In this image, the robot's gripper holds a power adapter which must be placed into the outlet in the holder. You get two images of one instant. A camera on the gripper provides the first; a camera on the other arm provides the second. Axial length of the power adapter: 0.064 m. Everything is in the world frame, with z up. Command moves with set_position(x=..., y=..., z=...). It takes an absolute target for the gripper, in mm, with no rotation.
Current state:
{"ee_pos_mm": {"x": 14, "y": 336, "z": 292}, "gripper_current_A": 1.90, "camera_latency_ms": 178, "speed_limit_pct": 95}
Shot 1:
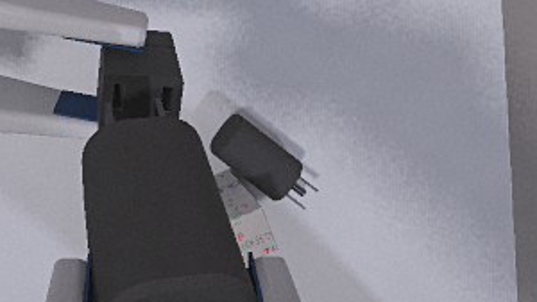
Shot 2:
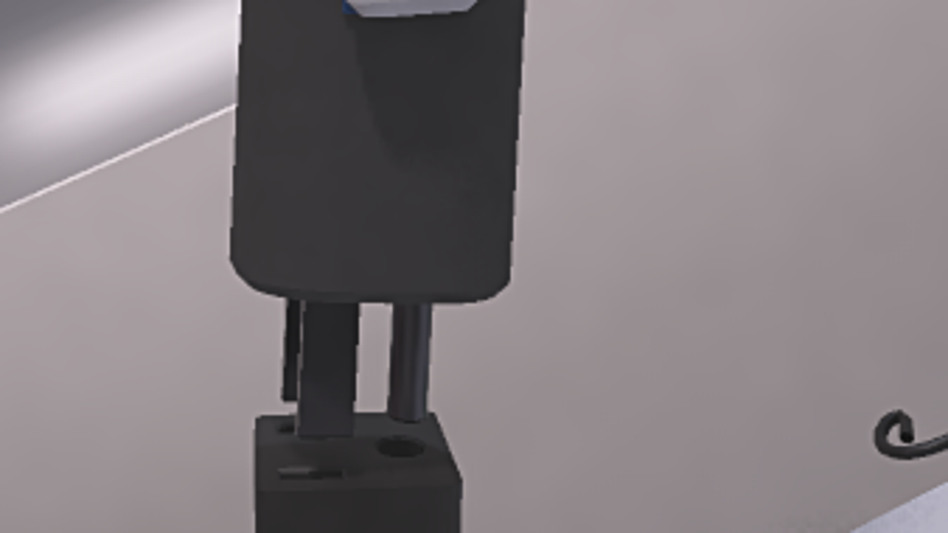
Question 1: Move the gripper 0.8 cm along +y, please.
set_position(x=14, y=344, z=292)

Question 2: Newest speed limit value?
95%
